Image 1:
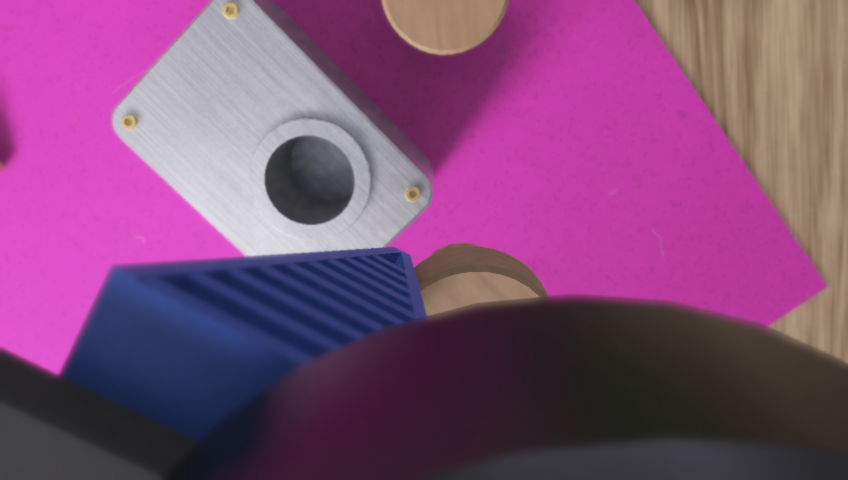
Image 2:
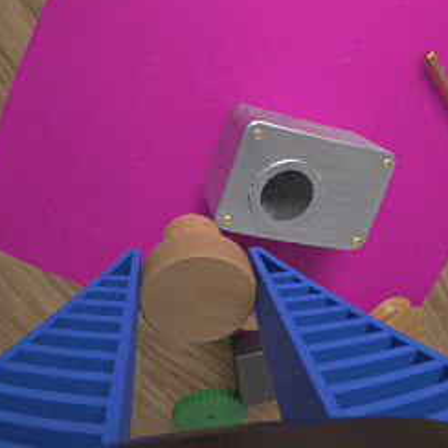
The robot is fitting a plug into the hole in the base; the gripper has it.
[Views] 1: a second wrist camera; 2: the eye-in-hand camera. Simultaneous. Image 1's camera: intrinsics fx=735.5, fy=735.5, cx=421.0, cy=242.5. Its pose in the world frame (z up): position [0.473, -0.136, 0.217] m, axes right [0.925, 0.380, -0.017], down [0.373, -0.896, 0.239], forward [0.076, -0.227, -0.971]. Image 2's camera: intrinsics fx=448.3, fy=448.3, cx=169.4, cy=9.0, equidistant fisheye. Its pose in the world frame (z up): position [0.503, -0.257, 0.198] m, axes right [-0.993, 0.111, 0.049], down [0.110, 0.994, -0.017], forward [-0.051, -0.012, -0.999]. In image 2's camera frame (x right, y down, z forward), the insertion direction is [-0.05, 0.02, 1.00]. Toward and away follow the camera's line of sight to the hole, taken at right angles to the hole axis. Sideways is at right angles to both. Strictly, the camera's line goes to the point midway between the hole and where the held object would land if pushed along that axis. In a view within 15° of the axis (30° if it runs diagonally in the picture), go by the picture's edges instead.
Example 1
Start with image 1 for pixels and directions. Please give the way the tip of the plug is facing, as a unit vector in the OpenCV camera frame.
[-0.02, -0.26, 0.97]
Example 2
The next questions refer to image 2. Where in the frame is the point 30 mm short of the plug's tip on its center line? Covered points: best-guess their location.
(196, 286)
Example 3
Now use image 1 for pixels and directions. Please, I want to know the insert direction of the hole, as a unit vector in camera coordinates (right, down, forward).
[0.02, -0.24, 0.97]
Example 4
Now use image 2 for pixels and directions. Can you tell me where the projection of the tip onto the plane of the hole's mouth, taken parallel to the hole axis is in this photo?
(184, 206)
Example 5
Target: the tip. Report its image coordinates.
(191, 239)
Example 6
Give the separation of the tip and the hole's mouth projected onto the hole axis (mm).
29.7 mm
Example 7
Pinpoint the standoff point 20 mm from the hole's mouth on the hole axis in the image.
(302, 215)
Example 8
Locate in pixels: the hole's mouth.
(287, 196)
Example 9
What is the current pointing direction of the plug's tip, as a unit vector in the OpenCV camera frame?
[-0.01, 0.02, 1.00]
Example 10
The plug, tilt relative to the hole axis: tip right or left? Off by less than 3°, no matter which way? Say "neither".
neither
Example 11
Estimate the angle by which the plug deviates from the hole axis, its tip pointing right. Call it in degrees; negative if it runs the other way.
+2
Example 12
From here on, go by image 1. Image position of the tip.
(461, 285)
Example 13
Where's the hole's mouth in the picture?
(309, 180)
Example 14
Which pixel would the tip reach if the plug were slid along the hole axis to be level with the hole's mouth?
(457, 253)
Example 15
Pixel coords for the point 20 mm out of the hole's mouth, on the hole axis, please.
(295, 194)
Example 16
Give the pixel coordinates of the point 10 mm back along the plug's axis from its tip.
(464, 300)
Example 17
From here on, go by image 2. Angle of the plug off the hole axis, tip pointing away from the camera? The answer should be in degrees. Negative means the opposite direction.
+1
